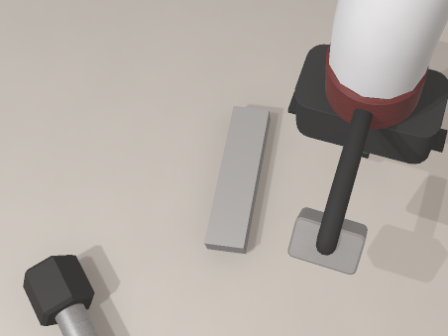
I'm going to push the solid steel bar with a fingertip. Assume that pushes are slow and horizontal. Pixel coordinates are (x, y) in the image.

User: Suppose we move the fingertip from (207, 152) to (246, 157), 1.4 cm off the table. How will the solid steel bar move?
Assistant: It slides, and turns clockwise by about 25° (seen from above).
